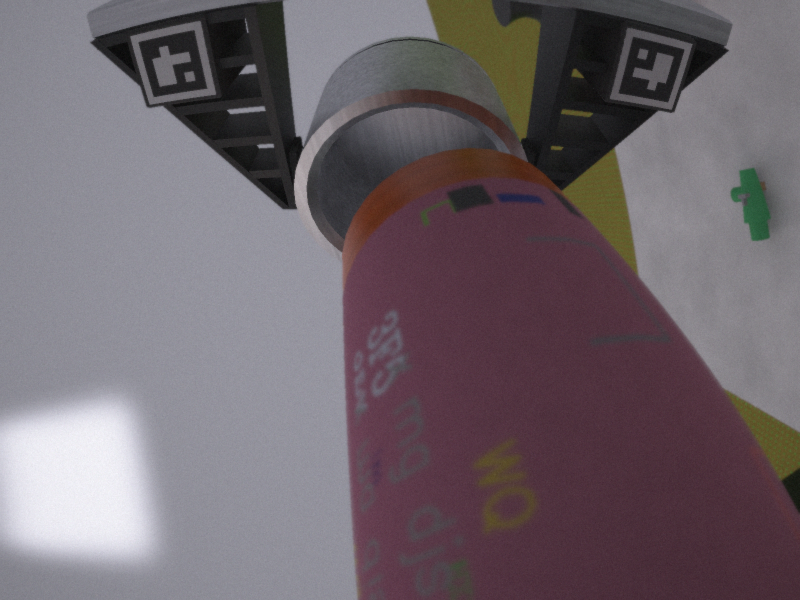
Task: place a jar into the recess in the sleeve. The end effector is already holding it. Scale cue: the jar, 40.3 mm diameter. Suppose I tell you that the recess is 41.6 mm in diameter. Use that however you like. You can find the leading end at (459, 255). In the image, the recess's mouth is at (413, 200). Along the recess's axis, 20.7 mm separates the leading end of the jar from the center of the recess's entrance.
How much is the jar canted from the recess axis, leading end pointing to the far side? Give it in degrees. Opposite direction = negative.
11
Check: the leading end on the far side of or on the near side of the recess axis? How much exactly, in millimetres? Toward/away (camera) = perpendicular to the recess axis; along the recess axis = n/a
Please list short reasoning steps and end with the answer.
Leading end at (459, 255), recess at (413, 200)
Gap along the axis ≈ 20.7 mm
Pushed straight in, it lands at (449, 185)
Its miss has a component of 11.4 px to the near side
Scale that way ≈ 3.8 px/mm
Offset = 11.4 / 3.8 = 3.0 mm
=> 3.0 mm to the near side
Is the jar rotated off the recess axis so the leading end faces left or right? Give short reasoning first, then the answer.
Leading end at (459, 255)
50 mm back along its center line: (564, 539)
If it were straight, that would be at (491, 567)
The difference has a component of 63.0 px right
At about 9.3 px/mm, that's 63.0 / 9.3 = 6.8 mm
Its rear end leans asin(6.8 / 50) = 8° that way, so its leading end points left
=> Left
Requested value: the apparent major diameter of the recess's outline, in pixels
194
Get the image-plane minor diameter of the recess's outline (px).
155
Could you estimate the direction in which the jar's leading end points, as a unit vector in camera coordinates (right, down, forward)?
[-0.11, -0.61, 0.79]
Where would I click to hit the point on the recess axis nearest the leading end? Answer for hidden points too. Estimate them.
(416, 270)
